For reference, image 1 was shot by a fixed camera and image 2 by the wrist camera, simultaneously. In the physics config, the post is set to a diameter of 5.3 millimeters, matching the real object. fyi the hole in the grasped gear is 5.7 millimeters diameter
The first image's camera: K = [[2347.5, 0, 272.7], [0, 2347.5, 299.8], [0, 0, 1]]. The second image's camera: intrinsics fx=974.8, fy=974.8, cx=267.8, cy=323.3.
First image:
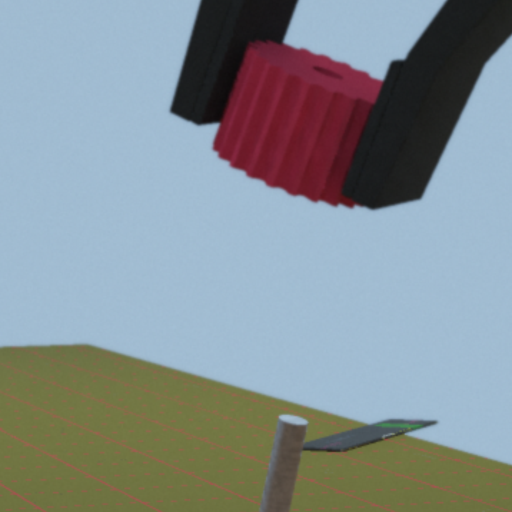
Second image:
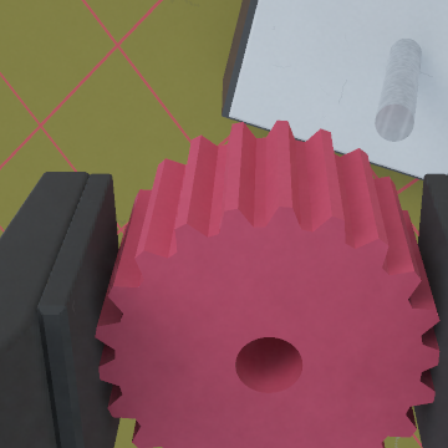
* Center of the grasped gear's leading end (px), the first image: (290, 173)
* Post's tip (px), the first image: (293, 419)
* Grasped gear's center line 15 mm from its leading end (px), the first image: (319, 94)
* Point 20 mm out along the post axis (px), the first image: (316, 312)
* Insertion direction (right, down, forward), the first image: [-0.20, 0.95, 0.22]
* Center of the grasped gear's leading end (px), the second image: (268, 259)
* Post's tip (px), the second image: (394, 123)
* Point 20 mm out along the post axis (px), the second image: (385, 180)
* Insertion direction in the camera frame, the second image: [0.16, -0.51, 0.84]
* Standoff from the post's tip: 42.7 mm
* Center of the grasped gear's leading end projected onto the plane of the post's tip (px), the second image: (319, 117)
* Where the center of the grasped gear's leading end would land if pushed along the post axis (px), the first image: (243, 402)
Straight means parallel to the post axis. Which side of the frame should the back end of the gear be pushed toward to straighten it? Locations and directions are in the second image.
Left
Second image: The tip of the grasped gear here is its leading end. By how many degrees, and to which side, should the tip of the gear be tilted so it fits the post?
9° to the right
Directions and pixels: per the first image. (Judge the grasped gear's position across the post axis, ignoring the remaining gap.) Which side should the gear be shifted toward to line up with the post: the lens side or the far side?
the lens side
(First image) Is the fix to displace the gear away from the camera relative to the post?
No
